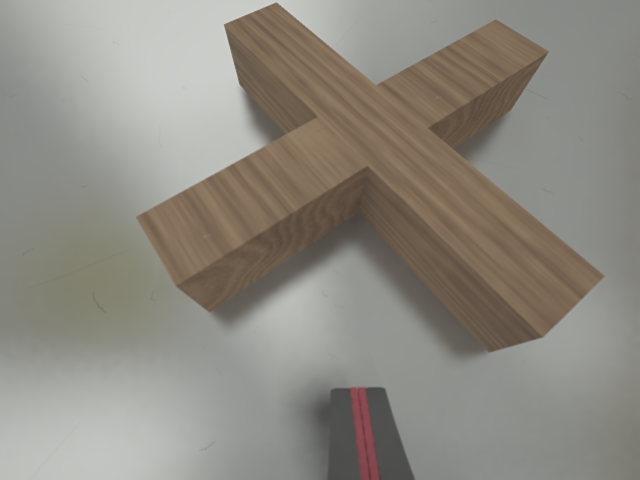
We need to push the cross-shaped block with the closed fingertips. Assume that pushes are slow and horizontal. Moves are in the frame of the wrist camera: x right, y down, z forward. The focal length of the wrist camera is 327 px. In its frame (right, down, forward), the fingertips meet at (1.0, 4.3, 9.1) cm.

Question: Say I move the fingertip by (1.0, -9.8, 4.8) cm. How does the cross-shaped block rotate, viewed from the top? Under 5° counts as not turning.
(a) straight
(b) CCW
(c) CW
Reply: a

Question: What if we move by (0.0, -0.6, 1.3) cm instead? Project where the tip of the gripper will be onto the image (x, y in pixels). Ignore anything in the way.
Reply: (352, 356)

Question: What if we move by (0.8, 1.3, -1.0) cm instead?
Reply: (392, 463)

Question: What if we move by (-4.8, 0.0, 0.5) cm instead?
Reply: (191, 385)

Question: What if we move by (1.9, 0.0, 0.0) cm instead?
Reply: (424, 393)
